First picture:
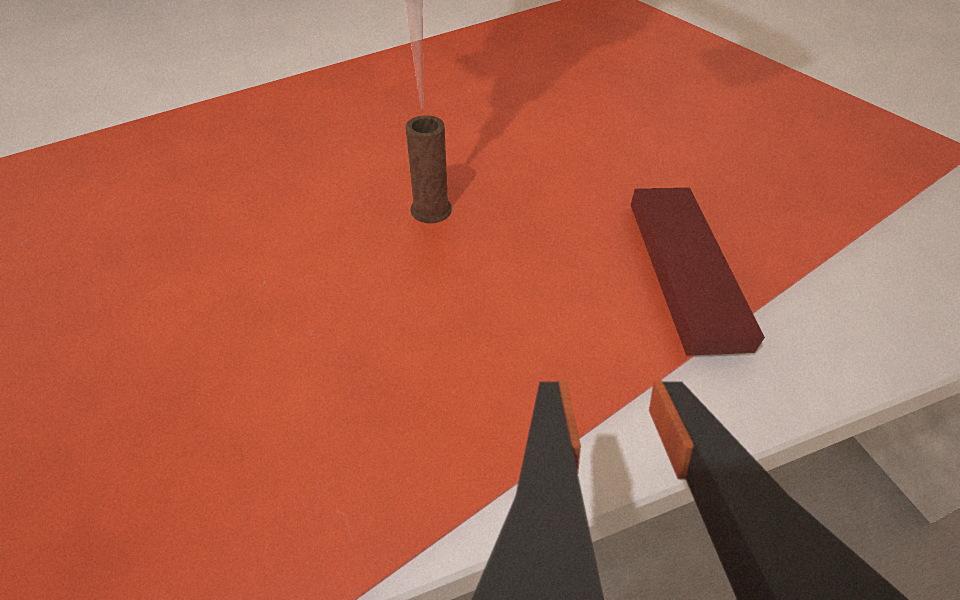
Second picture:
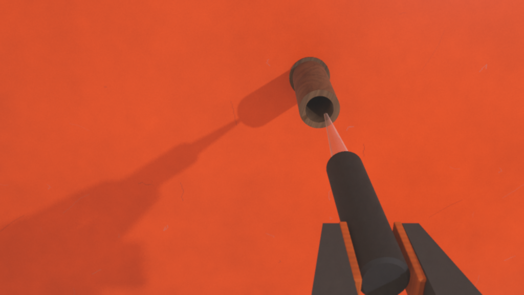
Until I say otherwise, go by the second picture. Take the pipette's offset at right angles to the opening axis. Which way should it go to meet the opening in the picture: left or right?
Left

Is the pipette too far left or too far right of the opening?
right

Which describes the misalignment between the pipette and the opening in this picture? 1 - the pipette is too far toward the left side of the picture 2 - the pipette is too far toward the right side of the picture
2

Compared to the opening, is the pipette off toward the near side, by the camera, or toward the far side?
Toward the near side, 1 mm.

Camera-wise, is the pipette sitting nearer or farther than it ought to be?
nearer

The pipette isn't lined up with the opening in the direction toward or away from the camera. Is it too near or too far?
Too near
